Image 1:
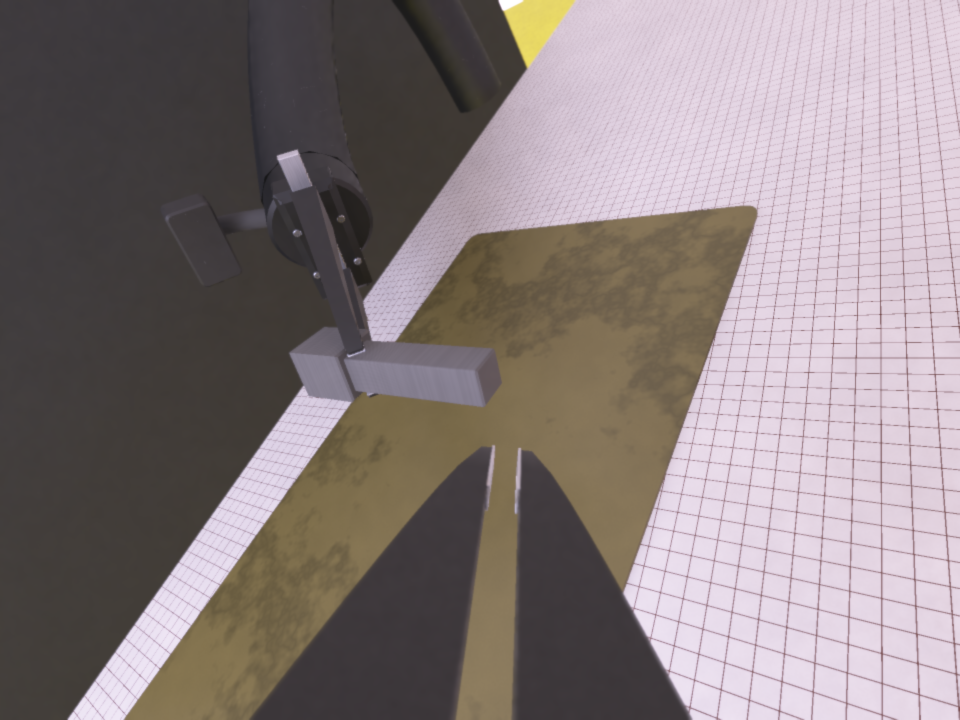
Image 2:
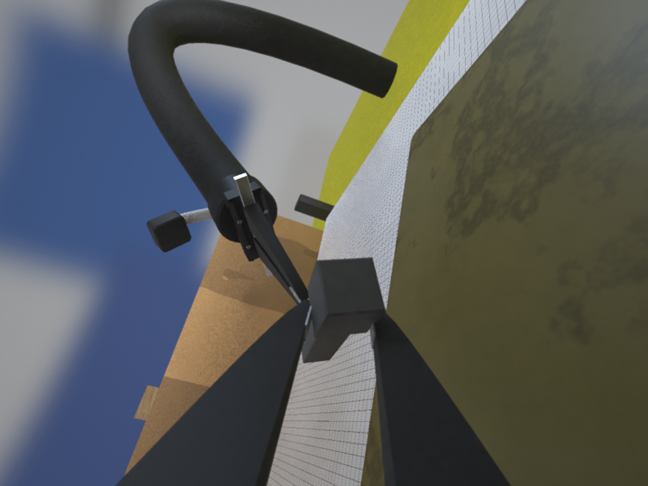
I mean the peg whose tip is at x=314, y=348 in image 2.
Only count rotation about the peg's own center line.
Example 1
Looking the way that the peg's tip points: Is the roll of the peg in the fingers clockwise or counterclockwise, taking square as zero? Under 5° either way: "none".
Counterclockwise
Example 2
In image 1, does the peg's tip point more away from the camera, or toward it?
Toward
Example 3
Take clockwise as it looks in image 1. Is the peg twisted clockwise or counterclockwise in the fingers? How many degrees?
15° clockwise
